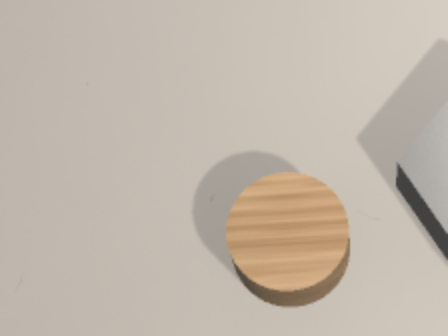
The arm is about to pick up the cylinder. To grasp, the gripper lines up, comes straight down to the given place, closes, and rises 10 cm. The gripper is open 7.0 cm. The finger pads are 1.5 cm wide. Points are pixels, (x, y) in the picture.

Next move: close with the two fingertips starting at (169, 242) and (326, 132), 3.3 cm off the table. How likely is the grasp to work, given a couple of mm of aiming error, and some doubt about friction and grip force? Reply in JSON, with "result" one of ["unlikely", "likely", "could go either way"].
{"result": "unlikely"}
